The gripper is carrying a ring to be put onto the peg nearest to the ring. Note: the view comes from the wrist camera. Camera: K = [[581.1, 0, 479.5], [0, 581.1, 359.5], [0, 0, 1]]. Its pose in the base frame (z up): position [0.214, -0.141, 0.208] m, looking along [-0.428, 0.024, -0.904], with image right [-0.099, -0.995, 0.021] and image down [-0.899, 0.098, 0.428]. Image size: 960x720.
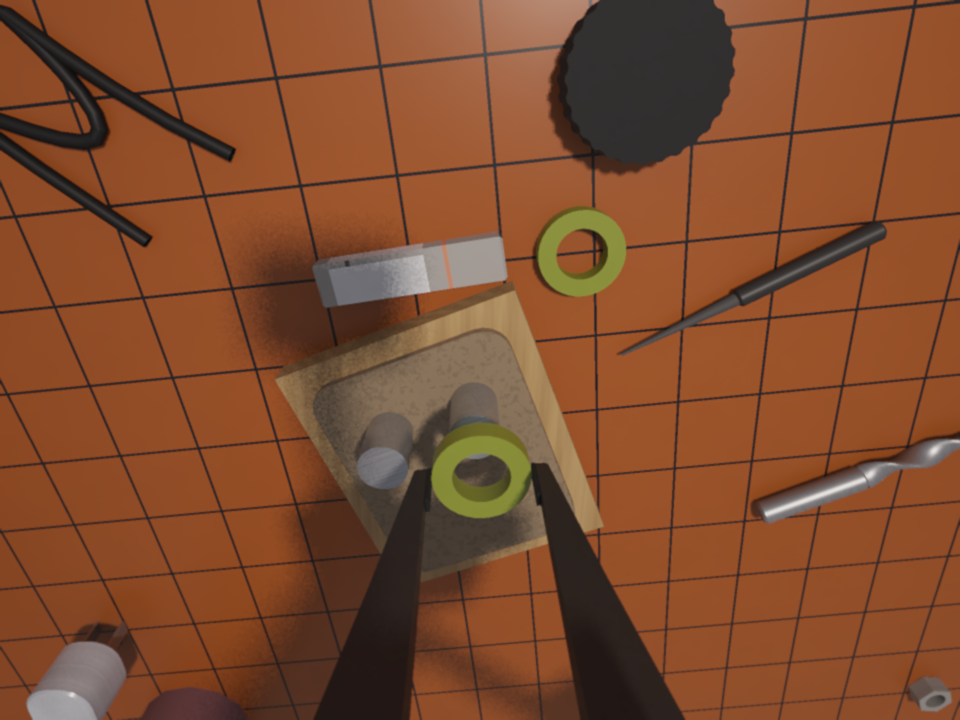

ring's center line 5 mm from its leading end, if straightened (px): (481, 473)
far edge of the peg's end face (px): (475, 459)
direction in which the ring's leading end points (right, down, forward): [-0.03, -0.42, 0.91]
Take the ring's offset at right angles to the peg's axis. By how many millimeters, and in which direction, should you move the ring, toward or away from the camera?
1.3 mm toward the camera
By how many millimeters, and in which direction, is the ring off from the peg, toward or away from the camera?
1.3 mm away from the camera
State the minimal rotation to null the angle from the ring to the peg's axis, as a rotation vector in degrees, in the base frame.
[-1, 0, 0]
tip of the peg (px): (474, 437)
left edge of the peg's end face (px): (448, 438)
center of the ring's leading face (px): (480, 463)
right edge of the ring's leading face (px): (528, 461)
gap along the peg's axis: 13.5 mm
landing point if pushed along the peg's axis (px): (480, 440)
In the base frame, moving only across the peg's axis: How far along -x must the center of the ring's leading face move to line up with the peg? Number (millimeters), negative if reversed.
-1.4
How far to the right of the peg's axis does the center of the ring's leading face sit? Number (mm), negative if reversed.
+1.8
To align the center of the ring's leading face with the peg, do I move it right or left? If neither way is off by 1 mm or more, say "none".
left
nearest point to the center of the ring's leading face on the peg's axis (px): (475, 460)
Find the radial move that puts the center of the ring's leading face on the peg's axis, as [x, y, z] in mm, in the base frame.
[1.4, 1.7, 0.0]
